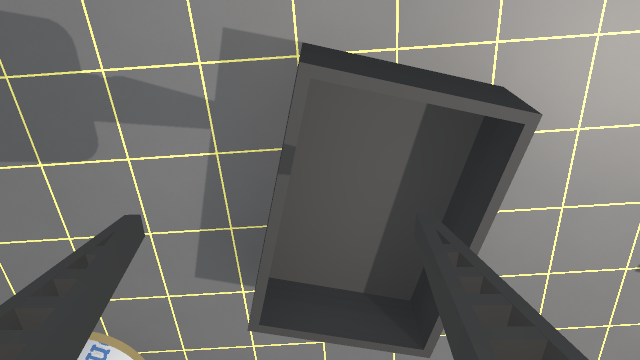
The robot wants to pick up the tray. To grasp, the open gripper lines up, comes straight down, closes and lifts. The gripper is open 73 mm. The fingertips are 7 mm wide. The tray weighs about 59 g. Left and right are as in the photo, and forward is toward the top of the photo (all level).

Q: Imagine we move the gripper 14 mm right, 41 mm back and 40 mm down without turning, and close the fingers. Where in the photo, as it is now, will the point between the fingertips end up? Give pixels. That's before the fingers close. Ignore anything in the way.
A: (326, 256)

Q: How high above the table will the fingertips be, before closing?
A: 21 mm

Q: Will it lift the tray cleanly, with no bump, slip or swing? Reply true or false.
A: true
